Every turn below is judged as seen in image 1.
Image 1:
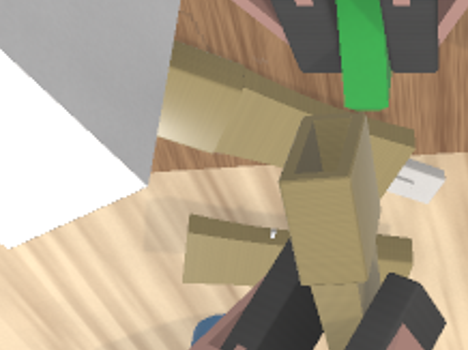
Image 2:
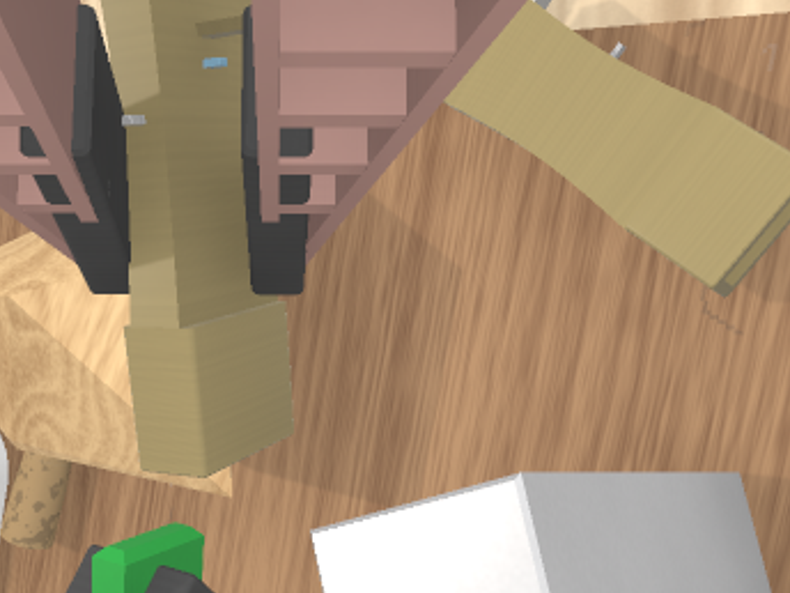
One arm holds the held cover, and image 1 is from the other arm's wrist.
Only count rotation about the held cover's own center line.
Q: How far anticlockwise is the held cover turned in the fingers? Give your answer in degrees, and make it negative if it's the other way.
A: +31
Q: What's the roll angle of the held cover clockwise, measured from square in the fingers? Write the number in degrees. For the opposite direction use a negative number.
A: -31
